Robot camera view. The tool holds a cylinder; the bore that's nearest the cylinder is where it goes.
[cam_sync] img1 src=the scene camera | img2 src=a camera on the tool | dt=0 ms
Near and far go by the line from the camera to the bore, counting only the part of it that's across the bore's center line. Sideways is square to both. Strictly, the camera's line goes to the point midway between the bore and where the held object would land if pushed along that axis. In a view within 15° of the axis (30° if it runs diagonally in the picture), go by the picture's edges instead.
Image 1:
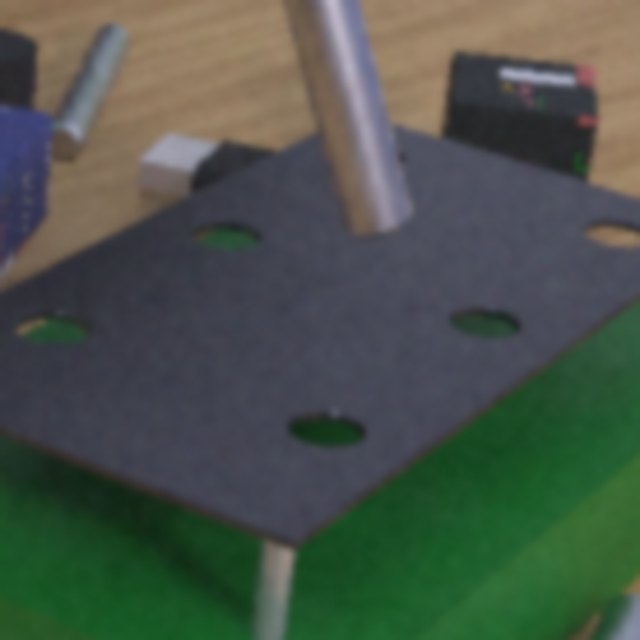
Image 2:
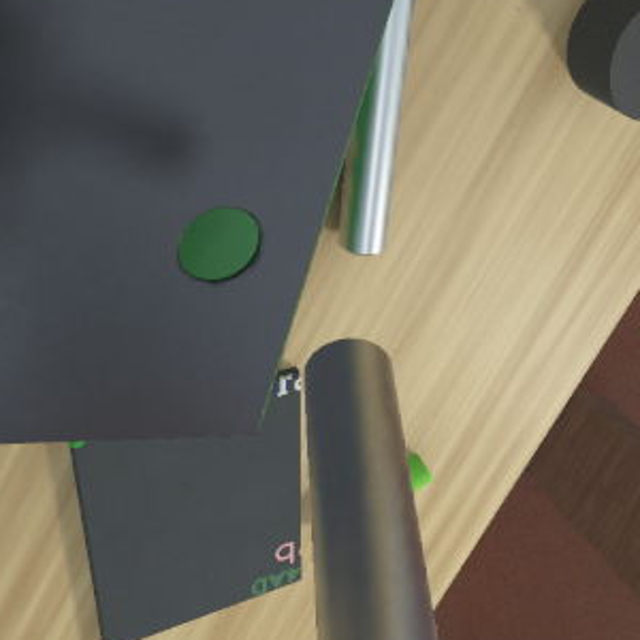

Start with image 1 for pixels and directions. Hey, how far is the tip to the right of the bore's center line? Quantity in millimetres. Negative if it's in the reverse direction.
4
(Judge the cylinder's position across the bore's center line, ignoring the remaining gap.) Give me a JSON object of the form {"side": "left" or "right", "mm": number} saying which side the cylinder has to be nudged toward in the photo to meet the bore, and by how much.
{"side": "left", "mm": 4}
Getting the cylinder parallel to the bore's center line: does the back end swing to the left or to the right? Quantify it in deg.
right, 21°
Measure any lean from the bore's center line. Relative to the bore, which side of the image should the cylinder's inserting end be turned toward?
Left
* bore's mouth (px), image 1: x=325, y=428
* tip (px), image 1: x=379, y=226
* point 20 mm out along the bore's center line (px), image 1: x=340, y=314
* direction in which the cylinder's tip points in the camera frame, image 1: [0.29, 0.82, 0.49]
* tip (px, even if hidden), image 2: x=347, y=366
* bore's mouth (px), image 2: x=222, y=247
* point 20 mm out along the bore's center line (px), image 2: x=271, y=316
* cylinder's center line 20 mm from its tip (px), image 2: x=361, y=489
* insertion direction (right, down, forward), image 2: [-0.50, -0.47, 0.73]
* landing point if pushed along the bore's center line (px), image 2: x=248, y=237
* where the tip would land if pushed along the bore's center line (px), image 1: x=351, y=431
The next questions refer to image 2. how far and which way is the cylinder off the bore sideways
4 mm right
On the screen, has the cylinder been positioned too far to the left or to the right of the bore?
It has been positioned too far to the right.
